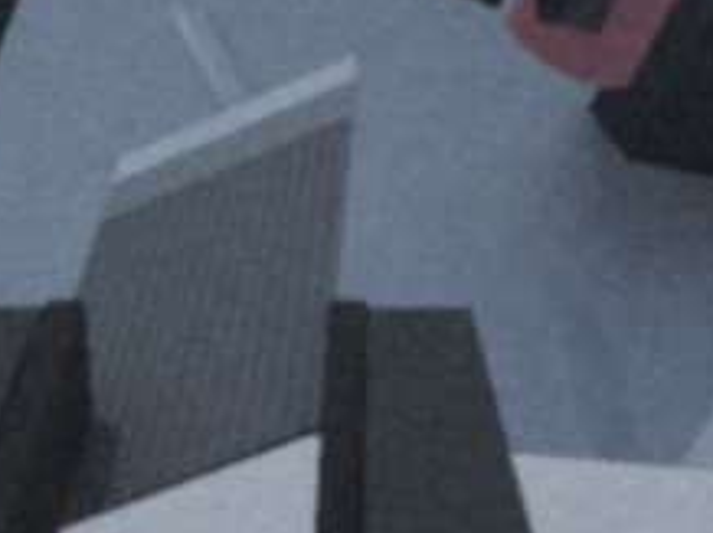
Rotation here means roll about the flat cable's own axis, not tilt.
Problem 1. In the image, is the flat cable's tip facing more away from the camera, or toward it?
Away
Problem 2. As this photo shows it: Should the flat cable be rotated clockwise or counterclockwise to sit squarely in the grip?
Clockwise
